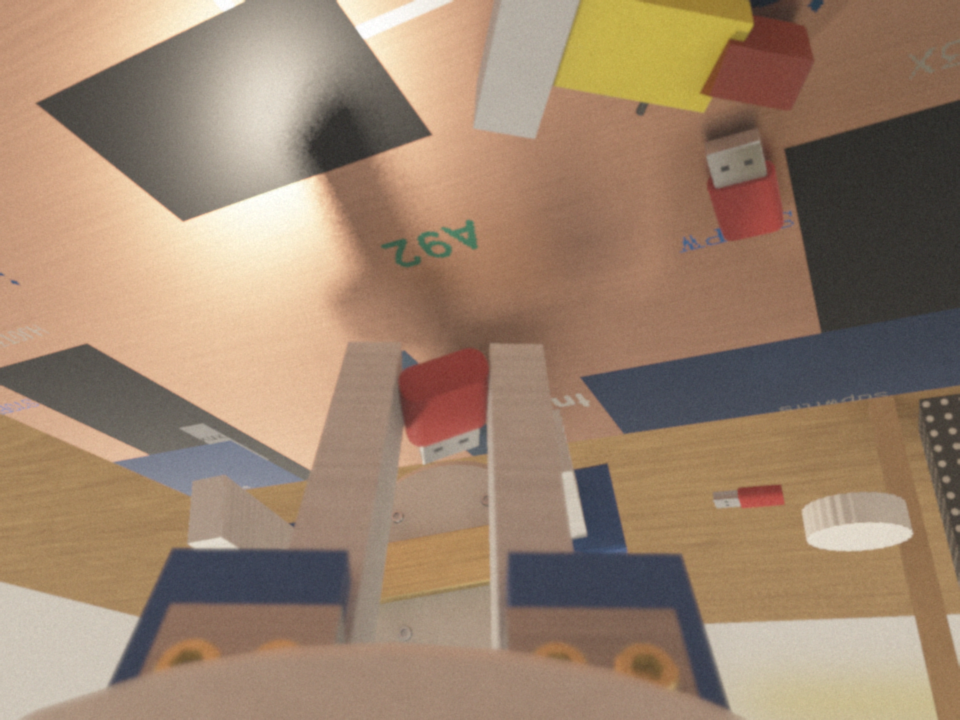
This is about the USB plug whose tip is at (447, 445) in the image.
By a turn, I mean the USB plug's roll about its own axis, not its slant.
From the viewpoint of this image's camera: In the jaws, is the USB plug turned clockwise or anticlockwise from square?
anticlockwise
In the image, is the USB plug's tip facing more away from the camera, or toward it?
away
